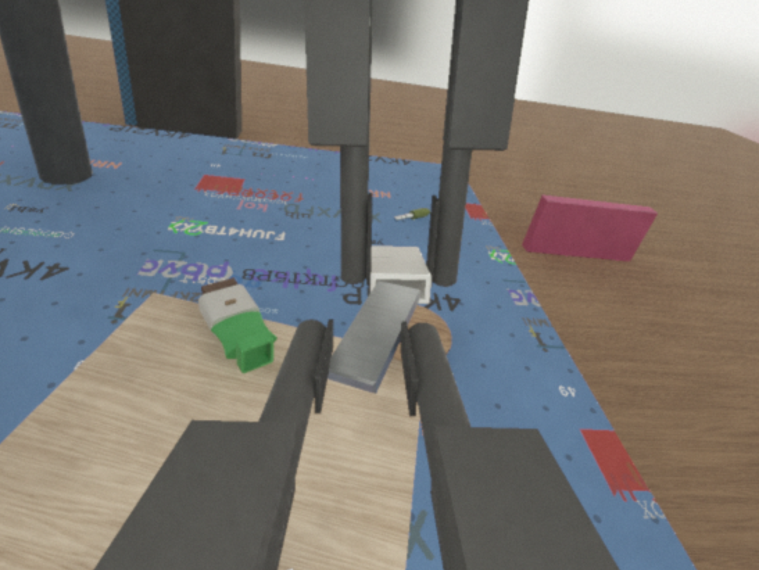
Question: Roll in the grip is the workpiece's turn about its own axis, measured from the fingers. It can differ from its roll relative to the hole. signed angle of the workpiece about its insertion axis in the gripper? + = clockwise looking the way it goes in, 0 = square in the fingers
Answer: -4°
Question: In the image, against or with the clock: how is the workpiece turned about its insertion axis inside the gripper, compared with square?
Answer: against the clock
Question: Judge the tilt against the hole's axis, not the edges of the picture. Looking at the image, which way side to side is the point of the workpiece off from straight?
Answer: Right
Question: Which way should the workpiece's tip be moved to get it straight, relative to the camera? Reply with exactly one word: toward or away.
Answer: away
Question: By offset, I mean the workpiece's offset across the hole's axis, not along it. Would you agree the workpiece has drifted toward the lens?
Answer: Yes
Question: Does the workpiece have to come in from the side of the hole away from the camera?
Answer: No
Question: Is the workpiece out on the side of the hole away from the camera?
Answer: No
